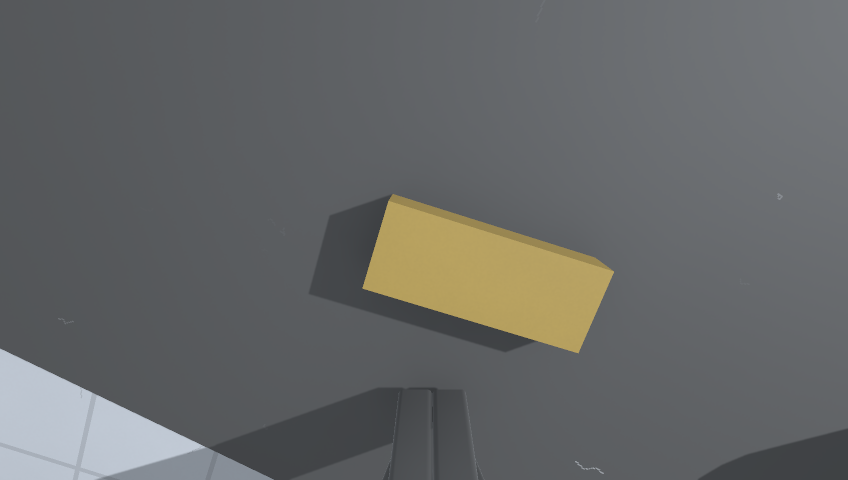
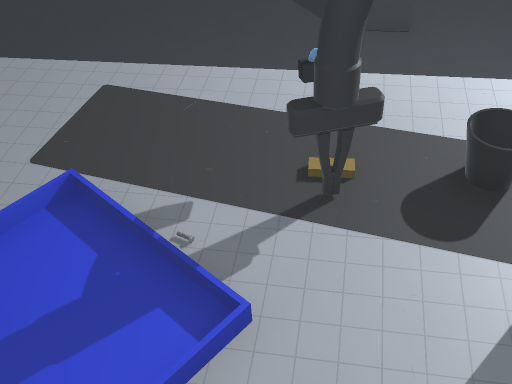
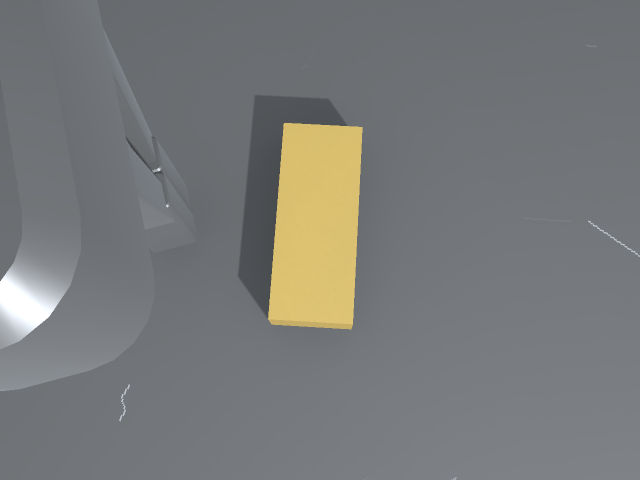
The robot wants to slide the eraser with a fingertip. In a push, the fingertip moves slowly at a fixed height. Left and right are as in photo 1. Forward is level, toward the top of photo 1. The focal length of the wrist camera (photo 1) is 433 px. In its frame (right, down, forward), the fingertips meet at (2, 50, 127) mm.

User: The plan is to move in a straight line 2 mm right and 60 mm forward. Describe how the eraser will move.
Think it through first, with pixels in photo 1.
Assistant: The push goes from (432, 409) to (441, 206).
In photo 1, it goes mostly up.
The center of mass is at (484, 272).
The push's line passes left of the center of mass.
Pushing up, left of the center of mass, turns it clockwise.
Answer: It slides, and turns clockwise by about 45° (seen from above).

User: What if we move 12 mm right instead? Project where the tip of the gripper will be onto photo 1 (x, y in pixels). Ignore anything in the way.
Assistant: (473, 410)
